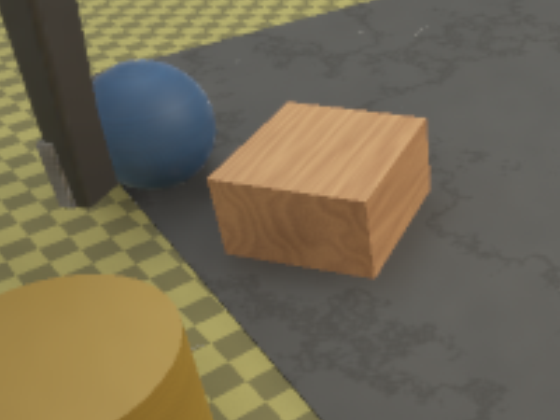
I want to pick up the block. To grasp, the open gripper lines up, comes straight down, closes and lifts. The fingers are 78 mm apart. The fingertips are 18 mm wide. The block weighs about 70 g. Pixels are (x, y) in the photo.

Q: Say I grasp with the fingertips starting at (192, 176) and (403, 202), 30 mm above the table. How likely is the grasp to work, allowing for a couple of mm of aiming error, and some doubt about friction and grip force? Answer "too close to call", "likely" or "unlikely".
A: too close to call
